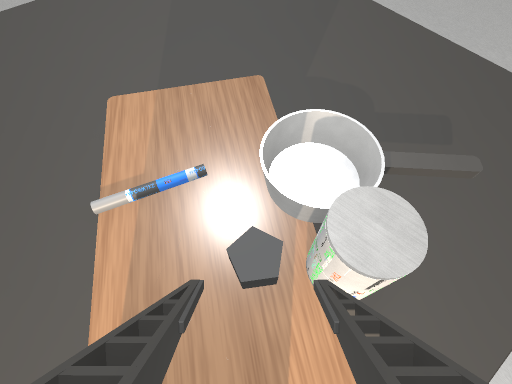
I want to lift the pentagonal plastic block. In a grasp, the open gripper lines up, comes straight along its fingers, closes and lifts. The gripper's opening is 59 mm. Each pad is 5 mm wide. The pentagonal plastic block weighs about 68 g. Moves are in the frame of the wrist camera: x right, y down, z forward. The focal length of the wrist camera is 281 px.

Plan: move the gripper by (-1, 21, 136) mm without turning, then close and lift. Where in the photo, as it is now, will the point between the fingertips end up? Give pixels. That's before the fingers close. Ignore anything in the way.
(256, 261)

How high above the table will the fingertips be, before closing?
23 mm

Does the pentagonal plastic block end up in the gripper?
Yes

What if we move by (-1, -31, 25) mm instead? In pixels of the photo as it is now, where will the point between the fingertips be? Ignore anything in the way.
(257, 222)

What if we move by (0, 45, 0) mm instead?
(258, 366)

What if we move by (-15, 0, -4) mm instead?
(230, 286)

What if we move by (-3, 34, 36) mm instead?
(253, 317)

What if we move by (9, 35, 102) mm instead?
(267, 285)

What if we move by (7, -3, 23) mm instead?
(269, 266)

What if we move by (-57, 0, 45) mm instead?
(177, 263)

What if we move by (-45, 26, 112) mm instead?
(209, 273)
